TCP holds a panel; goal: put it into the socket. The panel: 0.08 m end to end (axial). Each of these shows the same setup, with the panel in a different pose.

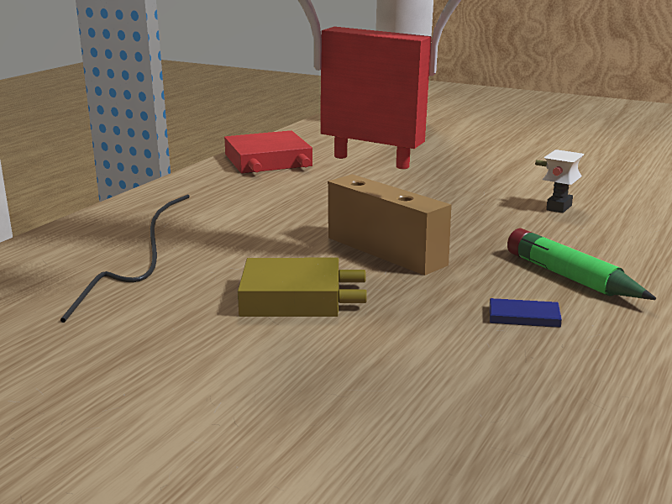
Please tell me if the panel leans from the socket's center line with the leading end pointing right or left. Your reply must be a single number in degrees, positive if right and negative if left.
-1
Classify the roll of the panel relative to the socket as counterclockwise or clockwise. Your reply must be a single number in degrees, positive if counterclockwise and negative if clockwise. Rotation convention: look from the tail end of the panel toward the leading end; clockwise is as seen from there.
20
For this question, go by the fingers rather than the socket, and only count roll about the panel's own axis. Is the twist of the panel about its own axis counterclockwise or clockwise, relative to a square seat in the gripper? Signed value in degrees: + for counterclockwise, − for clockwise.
-18
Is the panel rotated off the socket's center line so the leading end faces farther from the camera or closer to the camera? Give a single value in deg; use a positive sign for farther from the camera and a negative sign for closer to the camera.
2
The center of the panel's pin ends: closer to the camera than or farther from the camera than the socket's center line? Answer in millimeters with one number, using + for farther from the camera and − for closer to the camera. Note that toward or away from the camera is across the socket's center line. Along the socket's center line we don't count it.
-7
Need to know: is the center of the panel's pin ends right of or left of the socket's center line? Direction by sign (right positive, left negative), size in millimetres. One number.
-6
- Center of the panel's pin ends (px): x=371, y=162
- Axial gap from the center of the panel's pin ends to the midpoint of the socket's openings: 21 mm

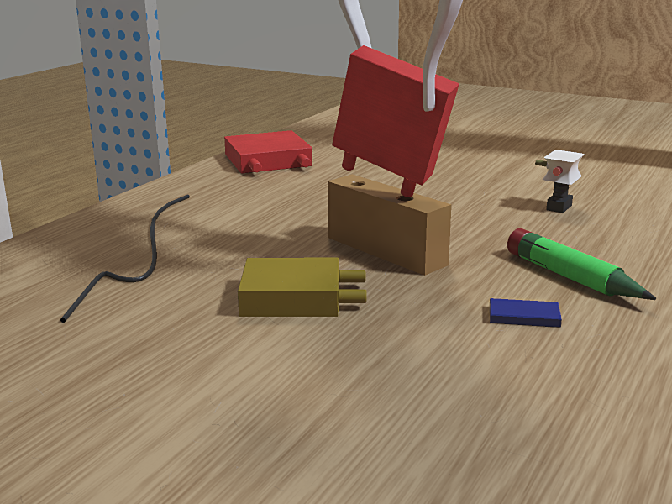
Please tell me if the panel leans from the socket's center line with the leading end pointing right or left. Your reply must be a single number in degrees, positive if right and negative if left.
-11
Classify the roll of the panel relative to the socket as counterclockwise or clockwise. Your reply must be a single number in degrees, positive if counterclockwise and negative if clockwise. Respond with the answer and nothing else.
20
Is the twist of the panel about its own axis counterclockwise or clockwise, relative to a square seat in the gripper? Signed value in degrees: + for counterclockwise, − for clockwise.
27
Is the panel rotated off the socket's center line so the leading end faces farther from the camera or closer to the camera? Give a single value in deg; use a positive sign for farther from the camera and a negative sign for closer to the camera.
16
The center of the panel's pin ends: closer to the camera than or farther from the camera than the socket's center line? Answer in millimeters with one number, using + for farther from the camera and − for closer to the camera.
-2
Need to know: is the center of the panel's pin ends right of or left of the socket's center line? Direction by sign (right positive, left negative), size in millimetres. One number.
-2
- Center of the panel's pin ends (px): x=376, y=180
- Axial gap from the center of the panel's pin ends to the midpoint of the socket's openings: 8 mm

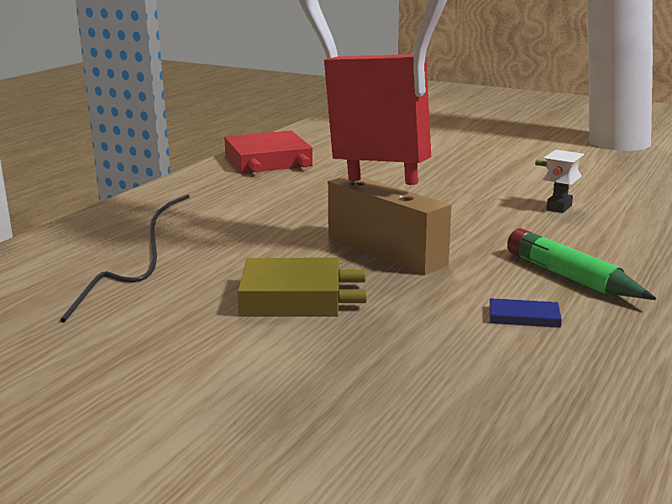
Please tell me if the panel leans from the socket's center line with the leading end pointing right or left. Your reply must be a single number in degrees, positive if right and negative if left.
5
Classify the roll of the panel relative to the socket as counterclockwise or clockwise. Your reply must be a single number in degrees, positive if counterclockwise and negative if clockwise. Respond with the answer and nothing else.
14
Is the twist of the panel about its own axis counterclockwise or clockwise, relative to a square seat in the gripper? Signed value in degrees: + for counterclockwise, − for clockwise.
10
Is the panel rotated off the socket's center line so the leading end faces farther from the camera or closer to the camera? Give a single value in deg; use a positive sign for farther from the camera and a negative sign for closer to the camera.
-4
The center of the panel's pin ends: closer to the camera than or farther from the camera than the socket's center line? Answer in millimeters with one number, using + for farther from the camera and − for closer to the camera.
5
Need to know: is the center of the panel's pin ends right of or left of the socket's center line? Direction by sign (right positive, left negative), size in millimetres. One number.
1
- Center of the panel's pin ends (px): x=382, y=181
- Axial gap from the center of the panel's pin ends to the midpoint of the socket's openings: 4 mm

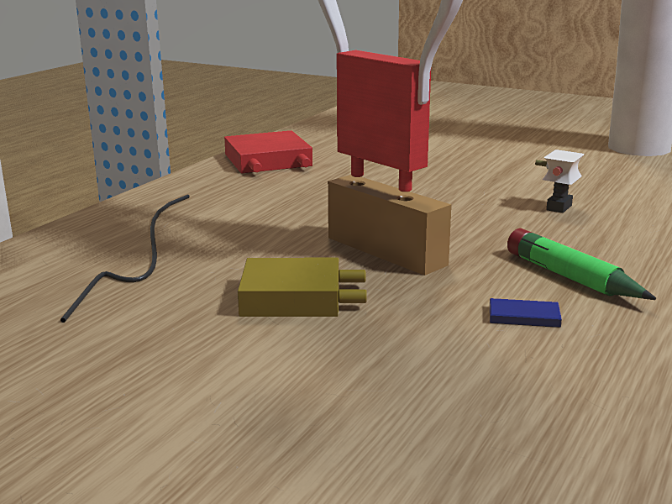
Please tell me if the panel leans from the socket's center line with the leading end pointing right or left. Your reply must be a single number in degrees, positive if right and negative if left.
0
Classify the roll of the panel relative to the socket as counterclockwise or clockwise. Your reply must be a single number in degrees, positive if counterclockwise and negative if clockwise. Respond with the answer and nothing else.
0
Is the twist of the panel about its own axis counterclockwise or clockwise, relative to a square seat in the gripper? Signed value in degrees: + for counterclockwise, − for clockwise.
0
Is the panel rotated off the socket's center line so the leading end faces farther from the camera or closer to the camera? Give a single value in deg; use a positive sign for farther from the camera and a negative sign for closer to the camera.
0
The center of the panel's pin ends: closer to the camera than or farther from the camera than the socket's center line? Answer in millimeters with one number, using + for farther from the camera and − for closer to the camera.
0
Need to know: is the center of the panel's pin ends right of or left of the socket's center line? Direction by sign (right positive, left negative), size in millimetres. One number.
0
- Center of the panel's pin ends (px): x=380, y=182
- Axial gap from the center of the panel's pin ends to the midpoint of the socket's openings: 5 mm

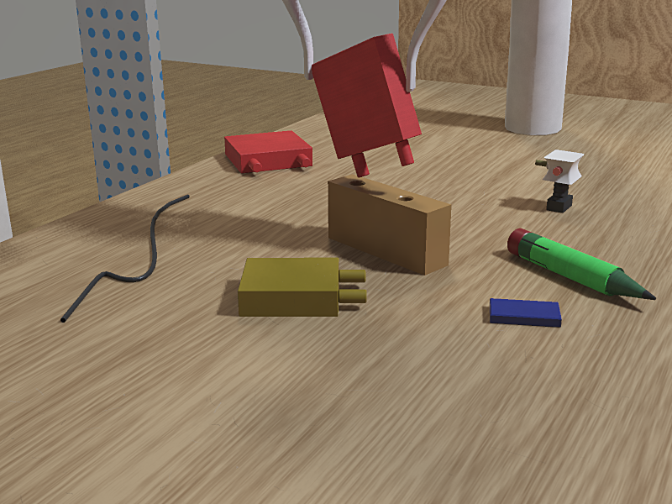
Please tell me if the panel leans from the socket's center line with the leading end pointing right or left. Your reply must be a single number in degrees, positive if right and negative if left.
17
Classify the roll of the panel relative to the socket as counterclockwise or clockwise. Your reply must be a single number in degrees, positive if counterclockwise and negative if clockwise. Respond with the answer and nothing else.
0
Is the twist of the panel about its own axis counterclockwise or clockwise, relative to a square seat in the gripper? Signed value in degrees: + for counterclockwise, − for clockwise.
-15
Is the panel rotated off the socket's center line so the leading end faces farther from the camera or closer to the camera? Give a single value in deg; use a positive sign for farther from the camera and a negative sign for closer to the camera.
-15
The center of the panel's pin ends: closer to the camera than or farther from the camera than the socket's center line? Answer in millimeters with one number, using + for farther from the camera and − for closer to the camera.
4
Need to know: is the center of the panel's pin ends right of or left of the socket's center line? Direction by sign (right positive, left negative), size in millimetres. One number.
3
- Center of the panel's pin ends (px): x=385, y=170
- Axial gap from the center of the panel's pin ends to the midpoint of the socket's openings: 12 mm

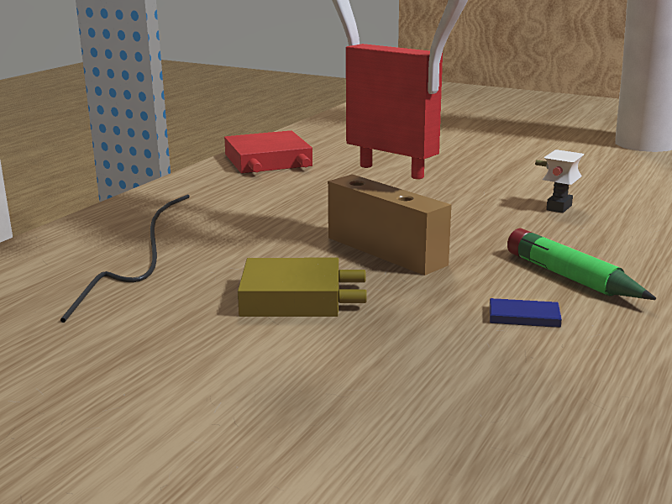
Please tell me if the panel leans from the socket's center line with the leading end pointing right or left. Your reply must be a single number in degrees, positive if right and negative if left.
0
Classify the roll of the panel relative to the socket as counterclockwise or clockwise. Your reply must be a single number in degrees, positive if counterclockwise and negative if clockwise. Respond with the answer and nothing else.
6
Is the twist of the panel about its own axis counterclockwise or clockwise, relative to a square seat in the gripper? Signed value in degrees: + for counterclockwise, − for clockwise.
6
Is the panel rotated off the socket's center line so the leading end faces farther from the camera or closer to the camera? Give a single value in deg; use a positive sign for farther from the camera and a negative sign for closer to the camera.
-1
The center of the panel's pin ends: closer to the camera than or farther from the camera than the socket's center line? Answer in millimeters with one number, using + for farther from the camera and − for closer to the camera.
18
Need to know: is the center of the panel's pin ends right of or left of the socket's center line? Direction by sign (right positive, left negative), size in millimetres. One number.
7
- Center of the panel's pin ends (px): x=391, y=171
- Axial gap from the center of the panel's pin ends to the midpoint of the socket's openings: 7 mm

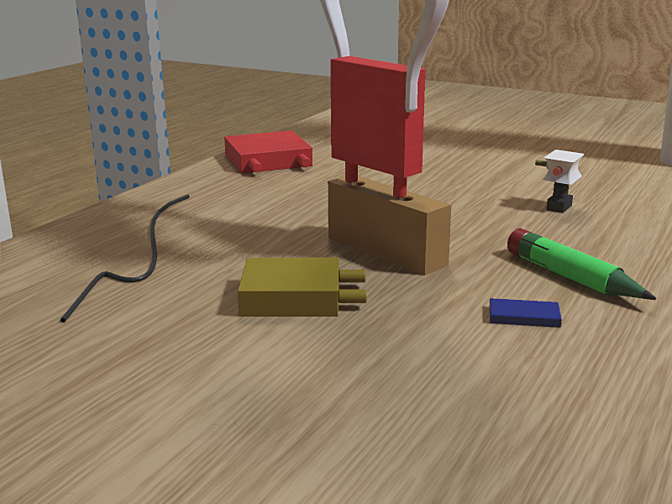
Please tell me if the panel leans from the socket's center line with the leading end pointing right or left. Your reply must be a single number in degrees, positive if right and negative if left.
0
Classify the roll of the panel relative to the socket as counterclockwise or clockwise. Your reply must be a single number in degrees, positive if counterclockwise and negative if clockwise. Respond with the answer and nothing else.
1
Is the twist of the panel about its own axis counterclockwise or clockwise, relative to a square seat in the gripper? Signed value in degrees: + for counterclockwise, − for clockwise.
10
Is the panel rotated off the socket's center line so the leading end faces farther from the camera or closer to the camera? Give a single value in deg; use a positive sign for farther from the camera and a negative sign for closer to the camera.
0
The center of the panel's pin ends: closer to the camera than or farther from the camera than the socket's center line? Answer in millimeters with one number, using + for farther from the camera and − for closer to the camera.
-1
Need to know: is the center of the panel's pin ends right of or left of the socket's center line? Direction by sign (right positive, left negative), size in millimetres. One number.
-4
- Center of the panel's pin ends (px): x=375, y=188
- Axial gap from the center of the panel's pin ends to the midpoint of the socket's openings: 2 mm

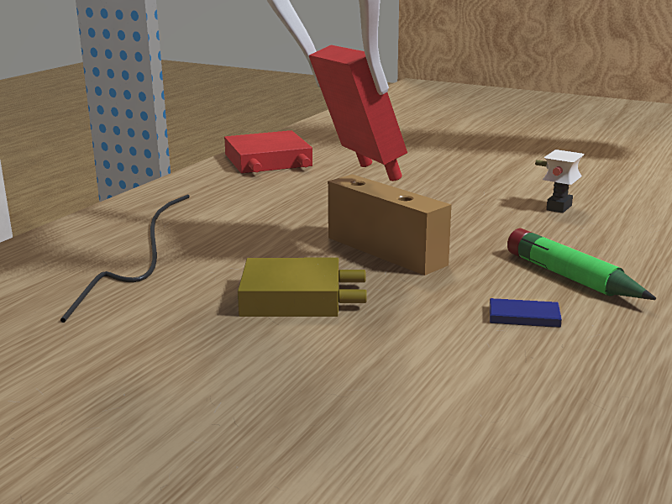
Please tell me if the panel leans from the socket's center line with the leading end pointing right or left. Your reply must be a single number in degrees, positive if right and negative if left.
19
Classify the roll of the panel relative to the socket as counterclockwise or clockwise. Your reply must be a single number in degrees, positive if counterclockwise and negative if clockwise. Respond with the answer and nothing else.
-19
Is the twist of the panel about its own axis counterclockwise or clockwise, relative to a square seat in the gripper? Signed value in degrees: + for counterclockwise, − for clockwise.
-9
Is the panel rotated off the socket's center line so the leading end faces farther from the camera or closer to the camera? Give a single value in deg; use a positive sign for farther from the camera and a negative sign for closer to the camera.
5
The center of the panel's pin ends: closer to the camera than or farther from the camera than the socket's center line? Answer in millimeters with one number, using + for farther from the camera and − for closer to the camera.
0
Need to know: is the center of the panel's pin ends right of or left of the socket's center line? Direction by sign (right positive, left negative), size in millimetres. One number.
0
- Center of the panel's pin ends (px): x=380, y=171
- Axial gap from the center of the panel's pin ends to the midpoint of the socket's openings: 13 mm
